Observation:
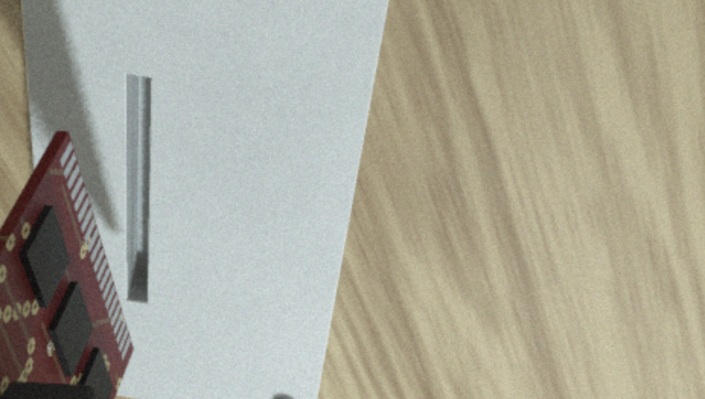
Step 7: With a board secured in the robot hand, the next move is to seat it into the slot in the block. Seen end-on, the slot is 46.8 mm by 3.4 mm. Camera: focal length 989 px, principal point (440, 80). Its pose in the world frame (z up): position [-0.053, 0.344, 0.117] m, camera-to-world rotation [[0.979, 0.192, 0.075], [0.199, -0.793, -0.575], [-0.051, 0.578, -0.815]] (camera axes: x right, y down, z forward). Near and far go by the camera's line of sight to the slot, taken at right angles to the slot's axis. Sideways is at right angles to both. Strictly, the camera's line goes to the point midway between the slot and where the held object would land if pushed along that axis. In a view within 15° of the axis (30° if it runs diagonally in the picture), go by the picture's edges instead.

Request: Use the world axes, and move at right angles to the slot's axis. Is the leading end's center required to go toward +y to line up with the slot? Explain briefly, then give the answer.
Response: Move to the right ≈ 1.9 mm, along [0.96, -0.27, 0.00]
Move away from the viewer ≈ 1.7 mm, along [-0.27, -0.96, 0.00]
y: 1.9 × -0.27 + 1.7 × -0.96 = -2.1 mm
=> No
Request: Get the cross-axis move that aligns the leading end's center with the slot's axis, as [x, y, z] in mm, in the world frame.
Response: [1.4, -2.1, 0.0]
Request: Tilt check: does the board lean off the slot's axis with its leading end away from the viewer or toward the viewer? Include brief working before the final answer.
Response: Leading end at (99, 249)
20 mm back along its center line: (43, 371)
If it were straight, that would be at (46, 365)
The difference has a component of 6.3 px away from the viewer
At about 4.89 px/mm, that's 6.3 / 4.89 = 1.3 mm
Its tail end leans asin(1.3 / 20) = 4° that way, so its leading end points toward the viewer
=> Toward
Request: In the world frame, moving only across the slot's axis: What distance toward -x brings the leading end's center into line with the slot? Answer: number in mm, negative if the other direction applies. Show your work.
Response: Move to the right ≈ 1.9 mm, along [0.96, -0.27, 0.00]
Move away from the viewer ≈ 1.7 mm, along [-0.27, -0.96, 0.00]
x: 1.9 × 0.96 + 1.7 × -0.27 = 1.4 mm
=> -1.4
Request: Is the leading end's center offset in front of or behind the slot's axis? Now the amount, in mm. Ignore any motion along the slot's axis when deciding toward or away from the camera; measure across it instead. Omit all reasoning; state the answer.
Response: In front, 1.7 mm
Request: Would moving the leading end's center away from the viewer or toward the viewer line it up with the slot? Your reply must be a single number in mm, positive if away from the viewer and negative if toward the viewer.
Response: 1.7
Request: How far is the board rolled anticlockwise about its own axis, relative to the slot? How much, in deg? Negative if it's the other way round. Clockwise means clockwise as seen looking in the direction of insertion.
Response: 10
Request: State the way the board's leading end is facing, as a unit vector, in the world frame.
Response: [0.02, 0.06, -1.00]
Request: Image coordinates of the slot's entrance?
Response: (137, 198)
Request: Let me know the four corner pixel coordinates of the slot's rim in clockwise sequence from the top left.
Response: (126, 74), (150, 78), (147, 302), (126, 299)
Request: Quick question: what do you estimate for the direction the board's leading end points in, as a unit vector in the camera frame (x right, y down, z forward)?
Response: [0.08, -0.62, 0.78]
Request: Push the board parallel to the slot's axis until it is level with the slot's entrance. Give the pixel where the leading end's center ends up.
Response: (128, 186)
